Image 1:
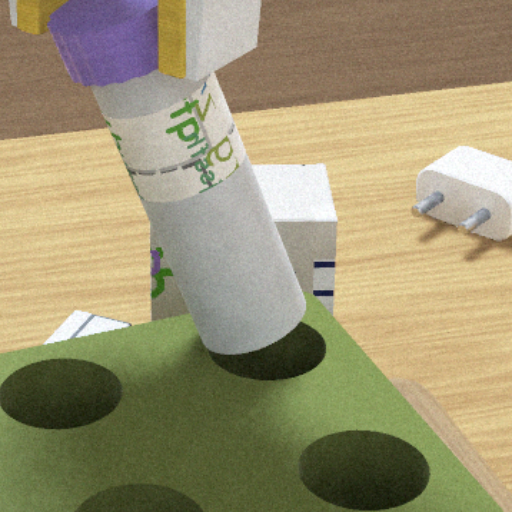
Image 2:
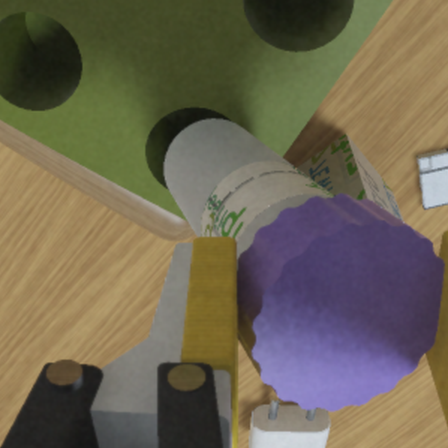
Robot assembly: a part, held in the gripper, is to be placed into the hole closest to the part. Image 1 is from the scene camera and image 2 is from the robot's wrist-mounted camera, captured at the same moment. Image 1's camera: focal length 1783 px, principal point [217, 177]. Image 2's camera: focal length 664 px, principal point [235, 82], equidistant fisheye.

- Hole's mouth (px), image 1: [266, 346]
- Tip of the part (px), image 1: [255, 323]
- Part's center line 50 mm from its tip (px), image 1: [185, 157]
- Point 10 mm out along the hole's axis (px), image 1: [267, 312]
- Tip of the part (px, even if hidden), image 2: [211, 165]
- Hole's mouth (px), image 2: [196, 154]
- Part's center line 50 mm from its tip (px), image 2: [268, 227]
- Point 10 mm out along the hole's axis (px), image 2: [194, 170]
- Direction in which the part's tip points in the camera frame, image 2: [-0.28, -0.15, 0.95]
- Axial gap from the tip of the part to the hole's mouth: 5 mm
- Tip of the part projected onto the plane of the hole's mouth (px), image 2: [212, 158]
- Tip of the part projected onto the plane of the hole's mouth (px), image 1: [254, 338]
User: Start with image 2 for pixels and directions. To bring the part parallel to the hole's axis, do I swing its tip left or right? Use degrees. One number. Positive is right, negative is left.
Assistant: +15
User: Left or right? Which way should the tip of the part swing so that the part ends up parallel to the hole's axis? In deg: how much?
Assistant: Right, 15°
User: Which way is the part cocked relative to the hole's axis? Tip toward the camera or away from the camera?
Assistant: Away
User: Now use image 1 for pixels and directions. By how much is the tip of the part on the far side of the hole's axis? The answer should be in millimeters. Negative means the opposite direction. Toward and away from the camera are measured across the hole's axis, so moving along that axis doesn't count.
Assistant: +4
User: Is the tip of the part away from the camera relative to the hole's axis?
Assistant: Yes
